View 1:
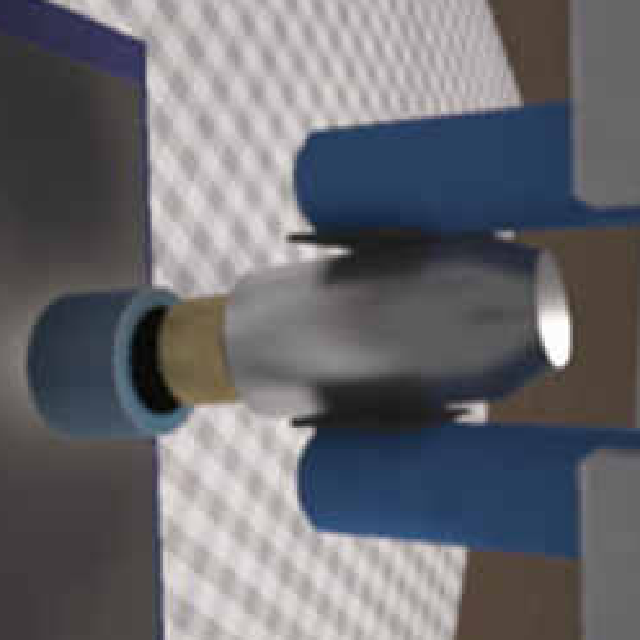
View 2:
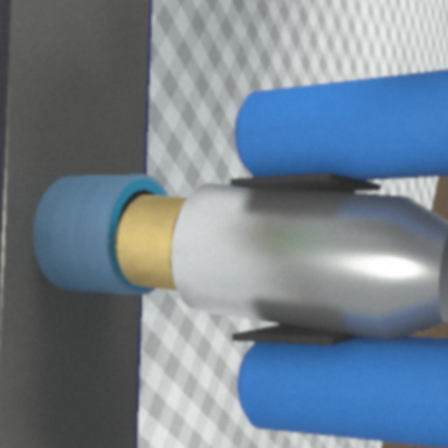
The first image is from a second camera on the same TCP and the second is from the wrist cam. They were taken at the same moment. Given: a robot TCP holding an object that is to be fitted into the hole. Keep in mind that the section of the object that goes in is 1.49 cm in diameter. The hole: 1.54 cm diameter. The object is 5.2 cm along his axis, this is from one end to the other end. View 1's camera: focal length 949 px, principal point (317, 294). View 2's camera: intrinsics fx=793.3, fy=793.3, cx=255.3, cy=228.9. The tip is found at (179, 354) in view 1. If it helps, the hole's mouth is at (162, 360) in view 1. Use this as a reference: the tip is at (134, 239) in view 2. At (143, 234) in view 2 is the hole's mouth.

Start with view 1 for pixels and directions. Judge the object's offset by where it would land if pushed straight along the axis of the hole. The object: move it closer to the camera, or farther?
Closer

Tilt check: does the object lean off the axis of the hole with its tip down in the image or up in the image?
down

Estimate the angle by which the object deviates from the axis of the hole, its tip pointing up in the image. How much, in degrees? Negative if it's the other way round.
-3.9
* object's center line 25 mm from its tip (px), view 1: (340, 334)
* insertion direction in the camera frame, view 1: [-0.89, 0.06, 0.46]
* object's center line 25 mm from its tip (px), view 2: (270, 254)
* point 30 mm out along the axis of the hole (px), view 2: (307, 238)
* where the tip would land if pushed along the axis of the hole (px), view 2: (131, 239)
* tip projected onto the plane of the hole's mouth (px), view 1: (177, 354)
